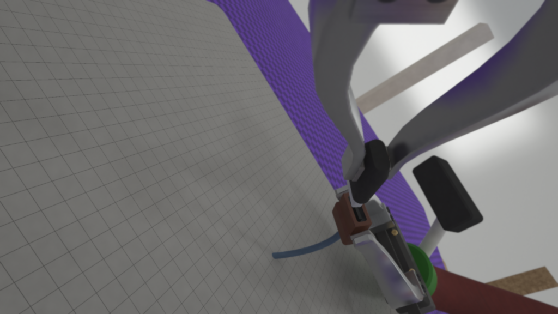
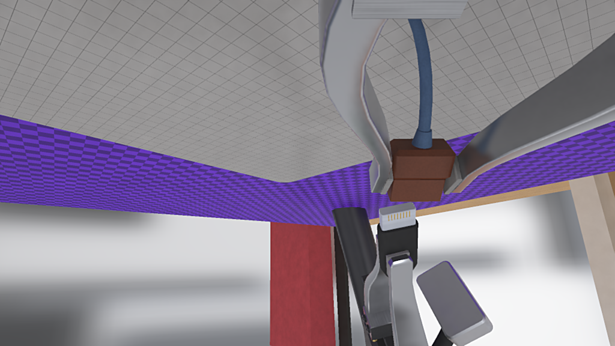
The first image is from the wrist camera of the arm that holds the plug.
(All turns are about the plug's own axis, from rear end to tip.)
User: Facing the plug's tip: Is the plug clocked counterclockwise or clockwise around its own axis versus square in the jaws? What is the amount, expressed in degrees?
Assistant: clockwise, 3°

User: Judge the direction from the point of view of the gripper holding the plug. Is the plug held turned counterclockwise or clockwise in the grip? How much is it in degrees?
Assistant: counterclockwise, 3°

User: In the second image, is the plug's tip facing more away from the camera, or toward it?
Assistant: toward
